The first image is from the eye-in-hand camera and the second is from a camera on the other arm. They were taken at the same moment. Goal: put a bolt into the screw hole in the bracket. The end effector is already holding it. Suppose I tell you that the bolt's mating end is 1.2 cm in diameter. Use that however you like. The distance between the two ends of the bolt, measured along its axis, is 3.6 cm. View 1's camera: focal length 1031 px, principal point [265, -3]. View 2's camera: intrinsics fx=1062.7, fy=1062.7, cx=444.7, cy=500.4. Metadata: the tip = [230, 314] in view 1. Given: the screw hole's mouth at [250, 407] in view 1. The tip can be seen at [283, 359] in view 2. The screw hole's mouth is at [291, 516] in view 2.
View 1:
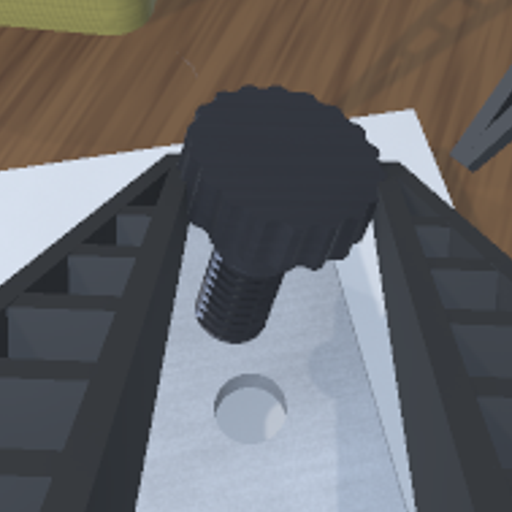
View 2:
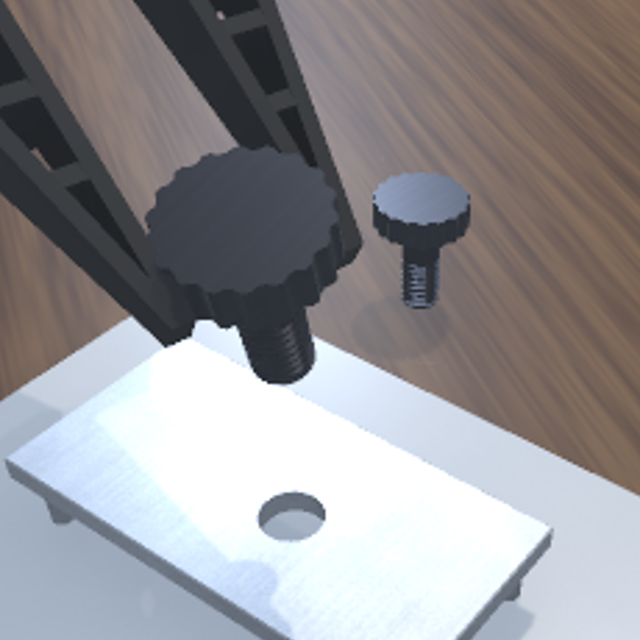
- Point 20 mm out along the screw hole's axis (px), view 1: [250, 354]
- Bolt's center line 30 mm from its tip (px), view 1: [276, 181]
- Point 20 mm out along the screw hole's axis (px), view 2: [283, 444]
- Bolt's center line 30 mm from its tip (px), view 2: [249, 244]
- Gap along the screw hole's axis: 37.0 mm
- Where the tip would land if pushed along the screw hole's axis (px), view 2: [298, 501]
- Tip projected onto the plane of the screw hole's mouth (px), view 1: [231, 419]

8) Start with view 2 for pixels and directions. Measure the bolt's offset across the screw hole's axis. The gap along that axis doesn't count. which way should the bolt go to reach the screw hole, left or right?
left

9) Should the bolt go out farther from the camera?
No

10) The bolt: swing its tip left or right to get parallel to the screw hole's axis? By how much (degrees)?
Left, 6°

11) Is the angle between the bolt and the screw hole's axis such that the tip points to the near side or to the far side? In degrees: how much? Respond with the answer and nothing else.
Far side, 14°

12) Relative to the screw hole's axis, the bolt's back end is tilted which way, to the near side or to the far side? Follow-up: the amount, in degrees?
Near side, 14°

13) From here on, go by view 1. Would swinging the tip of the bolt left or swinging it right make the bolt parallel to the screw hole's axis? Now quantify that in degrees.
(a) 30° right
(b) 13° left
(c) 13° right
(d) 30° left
c

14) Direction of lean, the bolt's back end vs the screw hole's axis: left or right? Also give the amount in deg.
Right, 13°

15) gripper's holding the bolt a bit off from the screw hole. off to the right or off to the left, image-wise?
to the left

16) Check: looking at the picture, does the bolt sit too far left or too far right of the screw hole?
Too far left
